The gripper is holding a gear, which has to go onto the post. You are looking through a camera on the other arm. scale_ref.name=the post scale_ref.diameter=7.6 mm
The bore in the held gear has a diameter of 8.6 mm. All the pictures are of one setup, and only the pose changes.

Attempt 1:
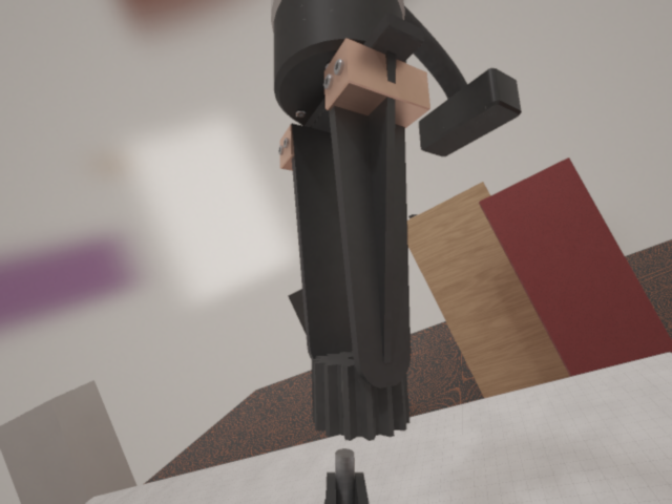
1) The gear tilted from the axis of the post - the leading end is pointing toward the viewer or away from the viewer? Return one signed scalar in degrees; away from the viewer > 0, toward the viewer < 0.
-2

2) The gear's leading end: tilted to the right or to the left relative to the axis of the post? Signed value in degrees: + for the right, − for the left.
+2

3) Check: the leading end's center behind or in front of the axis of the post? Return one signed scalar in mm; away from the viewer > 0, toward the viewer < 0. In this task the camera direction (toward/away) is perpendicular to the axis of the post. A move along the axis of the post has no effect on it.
+1.2
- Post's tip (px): (344, 453)
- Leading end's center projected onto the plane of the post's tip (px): (361, 452)
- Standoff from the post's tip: 11.5 mm

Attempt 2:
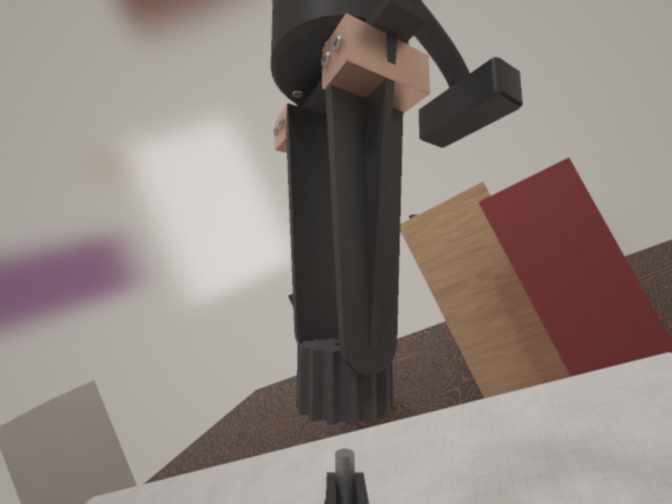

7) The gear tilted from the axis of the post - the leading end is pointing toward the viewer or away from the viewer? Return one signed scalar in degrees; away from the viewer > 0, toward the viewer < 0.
0

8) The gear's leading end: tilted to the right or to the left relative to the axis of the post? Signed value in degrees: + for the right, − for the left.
0

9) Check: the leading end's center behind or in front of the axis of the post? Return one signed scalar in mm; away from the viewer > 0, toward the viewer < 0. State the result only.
0.0
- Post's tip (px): (344, 453)
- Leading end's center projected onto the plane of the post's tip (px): (344, 453)
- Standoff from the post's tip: 17.1 mm

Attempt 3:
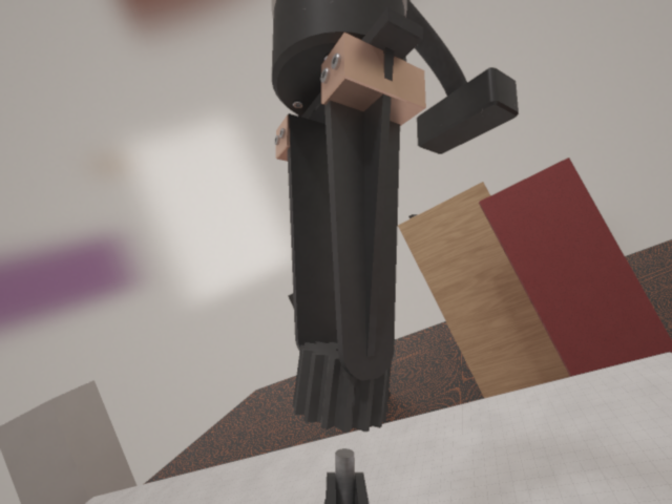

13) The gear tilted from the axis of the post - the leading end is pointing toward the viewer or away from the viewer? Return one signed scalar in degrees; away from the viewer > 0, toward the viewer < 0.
+1

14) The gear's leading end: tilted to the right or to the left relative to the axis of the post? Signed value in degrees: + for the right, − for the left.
-7

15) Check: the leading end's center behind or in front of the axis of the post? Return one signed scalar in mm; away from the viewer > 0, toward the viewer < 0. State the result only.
+4.0
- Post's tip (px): (344, 453)
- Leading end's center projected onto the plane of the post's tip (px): (339, 448)
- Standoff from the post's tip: 14.0 mm

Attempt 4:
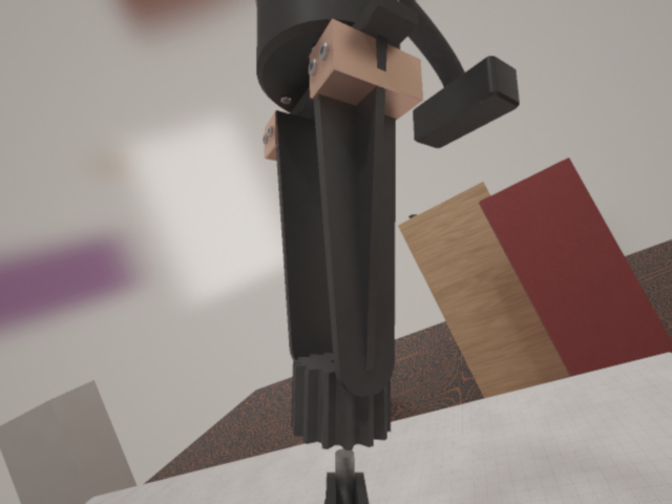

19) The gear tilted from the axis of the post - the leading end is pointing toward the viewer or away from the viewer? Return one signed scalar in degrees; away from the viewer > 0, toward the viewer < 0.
0

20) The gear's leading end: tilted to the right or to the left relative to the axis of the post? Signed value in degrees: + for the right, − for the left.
-1

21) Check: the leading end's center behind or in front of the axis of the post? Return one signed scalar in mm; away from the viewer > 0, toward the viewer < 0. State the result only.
-3.0
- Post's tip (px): (344, 453)
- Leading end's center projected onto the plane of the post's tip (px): (340, 456)
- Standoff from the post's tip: 10.9 mm

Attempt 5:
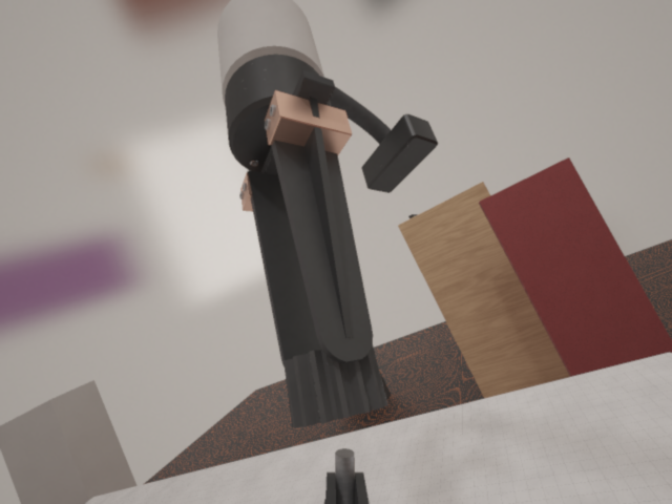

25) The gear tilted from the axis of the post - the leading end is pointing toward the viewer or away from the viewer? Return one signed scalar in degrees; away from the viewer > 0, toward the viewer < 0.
-16

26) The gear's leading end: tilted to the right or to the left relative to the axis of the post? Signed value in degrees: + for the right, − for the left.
+12

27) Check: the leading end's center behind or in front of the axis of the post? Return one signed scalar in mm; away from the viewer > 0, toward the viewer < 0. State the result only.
-1.0
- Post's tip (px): (344, 453)
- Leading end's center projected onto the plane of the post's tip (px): (340, 454)
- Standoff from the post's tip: 13.9 mm

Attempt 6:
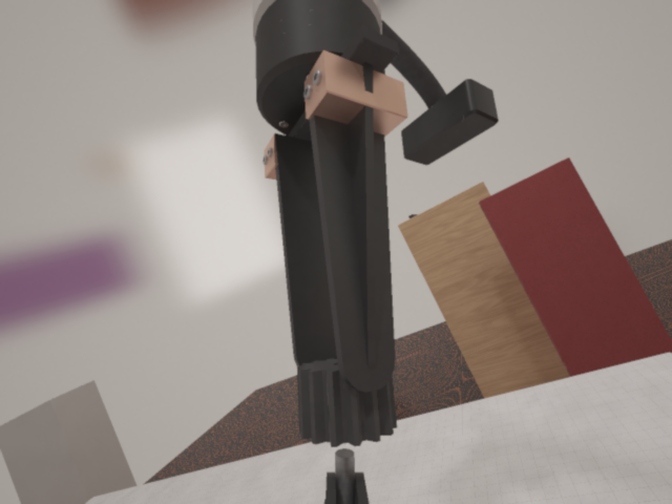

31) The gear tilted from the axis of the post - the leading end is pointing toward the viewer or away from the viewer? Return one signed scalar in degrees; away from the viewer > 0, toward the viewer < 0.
-4

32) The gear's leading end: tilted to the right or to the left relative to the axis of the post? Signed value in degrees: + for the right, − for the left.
+4

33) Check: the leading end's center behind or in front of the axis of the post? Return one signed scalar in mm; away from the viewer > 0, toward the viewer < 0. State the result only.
+0.2
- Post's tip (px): (344, 453)
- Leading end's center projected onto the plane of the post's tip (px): (348, 452)
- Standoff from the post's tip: 9.3 mm

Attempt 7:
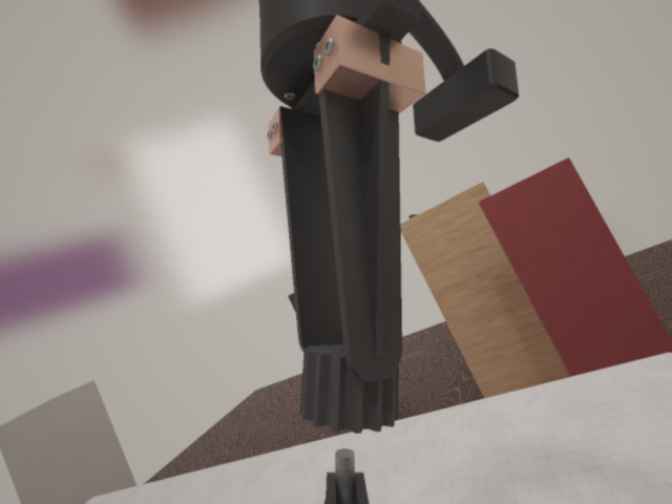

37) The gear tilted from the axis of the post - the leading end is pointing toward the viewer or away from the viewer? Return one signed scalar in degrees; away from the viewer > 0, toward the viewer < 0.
-2

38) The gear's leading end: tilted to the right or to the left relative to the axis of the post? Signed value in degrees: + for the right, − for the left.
-3

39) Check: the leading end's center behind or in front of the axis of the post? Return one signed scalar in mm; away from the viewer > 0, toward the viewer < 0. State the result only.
-0.6
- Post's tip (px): (344, 453)
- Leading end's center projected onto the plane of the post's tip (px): (348, 453)
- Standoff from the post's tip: 14.5 mm

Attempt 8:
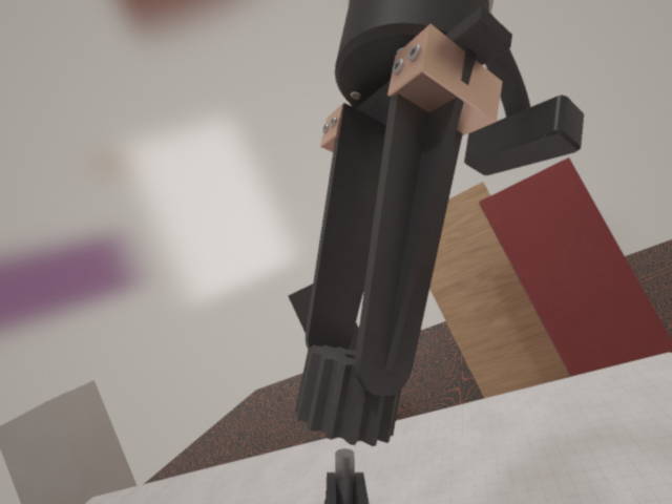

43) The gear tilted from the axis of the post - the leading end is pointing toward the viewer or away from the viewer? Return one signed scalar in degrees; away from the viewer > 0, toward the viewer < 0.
-1

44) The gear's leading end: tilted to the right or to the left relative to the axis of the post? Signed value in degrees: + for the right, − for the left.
-12

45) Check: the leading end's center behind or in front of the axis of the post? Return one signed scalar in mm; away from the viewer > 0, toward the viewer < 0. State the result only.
-3.4
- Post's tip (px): (344, 453)
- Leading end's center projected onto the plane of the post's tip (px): (343, 457)
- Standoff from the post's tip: 12.9 mm
